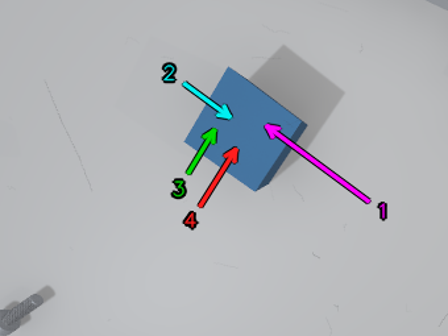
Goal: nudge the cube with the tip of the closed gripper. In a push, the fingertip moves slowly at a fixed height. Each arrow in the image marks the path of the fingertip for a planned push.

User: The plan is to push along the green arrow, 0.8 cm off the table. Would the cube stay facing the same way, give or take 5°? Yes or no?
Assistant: No
